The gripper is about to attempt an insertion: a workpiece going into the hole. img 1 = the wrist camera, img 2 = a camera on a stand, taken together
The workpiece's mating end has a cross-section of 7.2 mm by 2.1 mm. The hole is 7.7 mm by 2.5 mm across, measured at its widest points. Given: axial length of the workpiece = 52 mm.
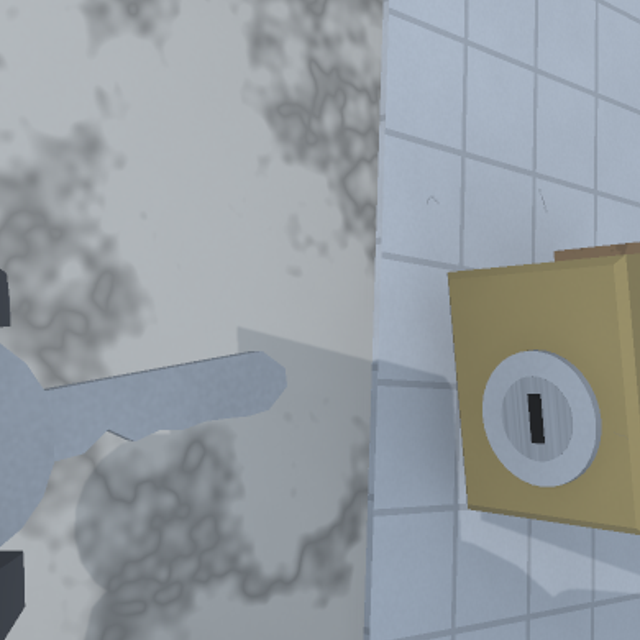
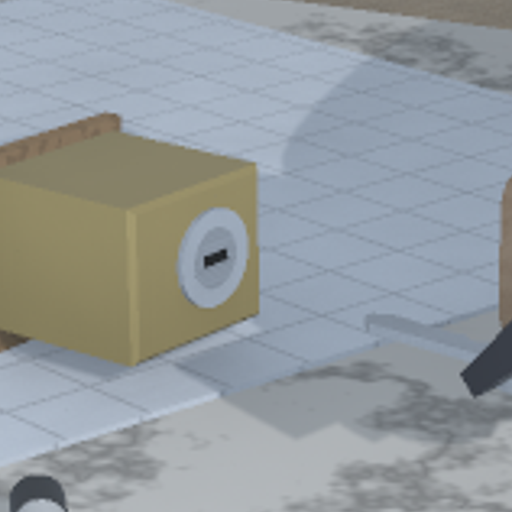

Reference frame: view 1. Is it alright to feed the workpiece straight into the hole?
No. Swing the workpiece's tail end 2° up in the image and 3° towards the camera, pivoting on its tip. Shift the workpiece 12 mm down in the image and 3 mm away from the camera. Then push it straight in.
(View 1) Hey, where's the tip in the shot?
(281, 377)
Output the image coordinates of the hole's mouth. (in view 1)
(536, 418)
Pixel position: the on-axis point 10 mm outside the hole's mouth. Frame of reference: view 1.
(495, 429)
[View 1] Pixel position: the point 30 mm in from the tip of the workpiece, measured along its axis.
(41, 426)
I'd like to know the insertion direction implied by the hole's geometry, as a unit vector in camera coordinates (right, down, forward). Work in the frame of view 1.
[0.76, -0.07, 0.65]
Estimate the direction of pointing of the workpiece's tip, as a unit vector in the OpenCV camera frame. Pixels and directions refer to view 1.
[0.78, -0.11, 0.62]
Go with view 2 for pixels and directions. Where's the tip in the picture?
(367, 319)
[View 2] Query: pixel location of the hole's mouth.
(215, 258)
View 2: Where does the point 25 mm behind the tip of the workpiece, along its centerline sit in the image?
(474, 350)
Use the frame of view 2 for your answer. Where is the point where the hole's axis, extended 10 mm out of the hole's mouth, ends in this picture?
(252, 267)
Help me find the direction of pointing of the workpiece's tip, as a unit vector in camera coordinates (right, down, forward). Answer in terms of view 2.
[-0.79, -0.25, 0.56]
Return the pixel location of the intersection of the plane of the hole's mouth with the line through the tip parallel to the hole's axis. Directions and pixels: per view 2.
(175, 269)
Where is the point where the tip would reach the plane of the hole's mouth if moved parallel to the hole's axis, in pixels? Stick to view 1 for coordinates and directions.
(533, 337)
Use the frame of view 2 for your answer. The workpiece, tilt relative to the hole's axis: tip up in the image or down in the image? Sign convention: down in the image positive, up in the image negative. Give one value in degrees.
-1
